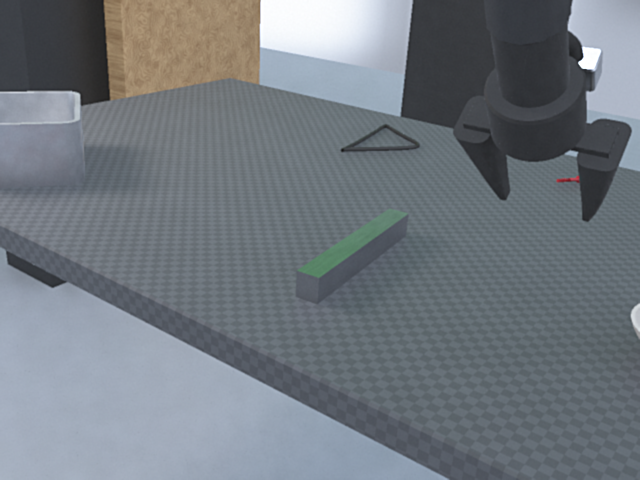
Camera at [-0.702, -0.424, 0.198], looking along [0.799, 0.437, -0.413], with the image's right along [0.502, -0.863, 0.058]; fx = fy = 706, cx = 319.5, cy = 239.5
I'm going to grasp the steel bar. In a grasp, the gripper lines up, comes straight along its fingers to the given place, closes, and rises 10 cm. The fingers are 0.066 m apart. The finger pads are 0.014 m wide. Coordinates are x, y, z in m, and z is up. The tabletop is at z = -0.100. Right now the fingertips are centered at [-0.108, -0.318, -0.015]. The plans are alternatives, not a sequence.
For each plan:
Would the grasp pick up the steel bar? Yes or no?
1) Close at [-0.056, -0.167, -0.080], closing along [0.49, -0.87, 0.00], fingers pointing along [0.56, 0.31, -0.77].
No
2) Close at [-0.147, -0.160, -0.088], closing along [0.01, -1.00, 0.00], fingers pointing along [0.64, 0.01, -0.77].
Yes
